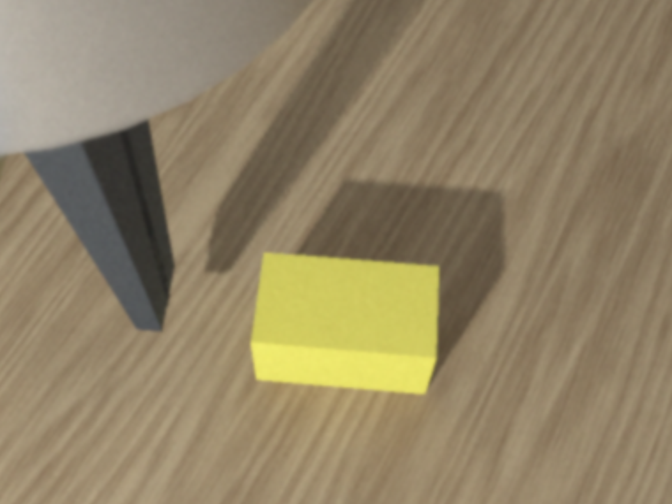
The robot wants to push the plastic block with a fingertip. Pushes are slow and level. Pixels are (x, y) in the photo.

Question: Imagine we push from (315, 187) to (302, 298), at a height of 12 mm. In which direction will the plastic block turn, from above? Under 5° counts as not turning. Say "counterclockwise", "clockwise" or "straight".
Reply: counterclockwise

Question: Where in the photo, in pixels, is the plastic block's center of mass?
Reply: (345, 324)

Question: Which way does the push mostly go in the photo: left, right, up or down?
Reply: down
